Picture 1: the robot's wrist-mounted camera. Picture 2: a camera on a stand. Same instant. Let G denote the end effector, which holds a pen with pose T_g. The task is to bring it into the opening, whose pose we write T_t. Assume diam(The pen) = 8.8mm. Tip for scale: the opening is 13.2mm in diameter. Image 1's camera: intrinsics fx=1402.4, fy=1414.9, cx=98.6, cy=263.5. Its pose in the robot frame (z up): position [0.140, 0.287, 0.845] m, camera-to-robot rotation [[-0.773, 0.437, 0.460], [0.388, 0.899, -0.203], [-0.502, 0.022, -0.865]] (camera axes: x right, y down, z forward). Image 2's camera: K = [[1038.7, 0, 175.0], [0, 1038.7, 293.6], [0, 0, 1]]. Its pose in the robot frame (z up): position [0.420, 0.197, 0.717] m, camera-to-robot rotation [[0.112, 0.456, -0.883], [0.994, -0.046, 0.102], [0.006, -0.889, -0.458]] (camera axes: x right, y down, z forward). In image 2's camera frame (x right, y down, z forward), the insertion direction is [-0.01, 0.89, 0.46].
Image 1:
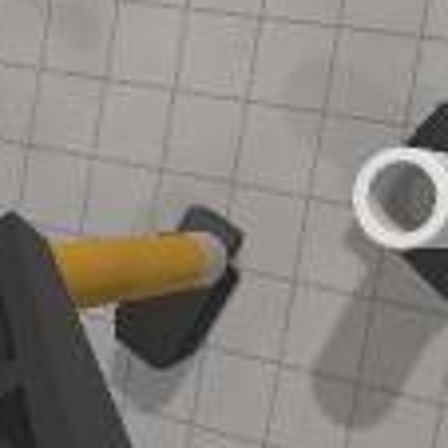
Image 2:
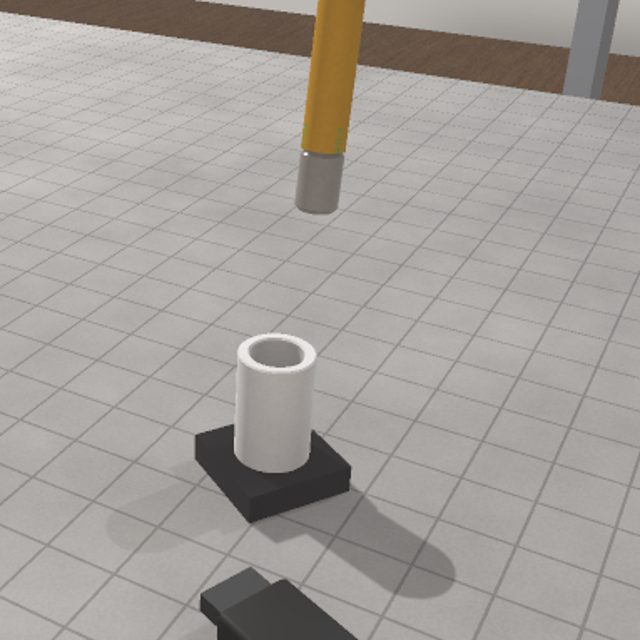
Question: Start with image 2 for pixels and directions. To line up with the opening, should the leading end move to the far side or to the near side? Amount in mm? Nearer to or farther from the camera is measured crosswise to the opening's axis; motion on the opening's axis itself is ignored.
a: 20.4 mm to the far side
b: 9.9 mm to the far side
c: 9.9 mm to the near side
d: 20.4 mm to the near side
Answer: a
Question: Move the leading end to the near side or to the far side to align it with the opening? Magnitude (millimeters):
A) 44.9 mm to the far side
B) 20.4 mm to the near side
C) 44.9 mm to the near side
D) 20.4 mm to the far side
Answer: D
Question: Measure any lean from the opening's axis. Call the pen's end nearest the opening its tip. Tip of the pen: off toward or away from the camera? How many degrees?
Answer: Toward, 9°
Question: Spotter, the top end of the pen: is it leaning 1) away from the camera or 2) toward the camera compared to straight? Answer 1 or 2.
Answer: 1
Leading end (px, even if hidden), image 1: (203, 258)
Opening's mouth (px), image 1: (400, 198)
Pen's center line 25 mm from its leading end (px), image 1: (154, 265)
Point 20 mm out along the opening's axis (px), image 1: (363, 195)
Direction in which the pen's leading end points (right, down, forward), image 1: [0.36, -0.04, 0.93]
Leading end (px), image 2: (315, 210)
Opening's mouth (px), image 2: (277, 352)
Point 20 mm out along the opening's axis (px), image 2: (281, 276)
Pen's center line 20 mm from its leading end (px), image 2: (327, 110)
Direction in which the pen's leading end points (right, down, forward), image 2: [-0.08, 0.94, 0.33]
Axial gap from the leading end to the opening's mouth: 45.2 mm
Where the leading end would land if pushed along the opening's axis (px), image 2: (301, 400)
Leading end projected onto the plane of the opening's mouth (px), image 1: (305, 254)
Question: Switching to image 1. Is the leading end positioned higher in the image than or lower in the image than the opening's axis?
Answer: Lower
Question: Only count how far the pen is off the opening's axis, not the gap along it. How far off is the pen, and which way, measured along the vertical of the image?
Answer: 10.6 mm toward the bottom
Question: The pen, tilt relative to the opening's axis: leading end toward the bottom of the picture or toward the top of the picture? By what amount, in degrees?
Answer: Up, 1°
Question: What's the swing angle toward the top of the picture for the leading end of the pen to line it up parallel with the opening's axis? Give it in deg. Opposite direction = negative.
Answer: -1
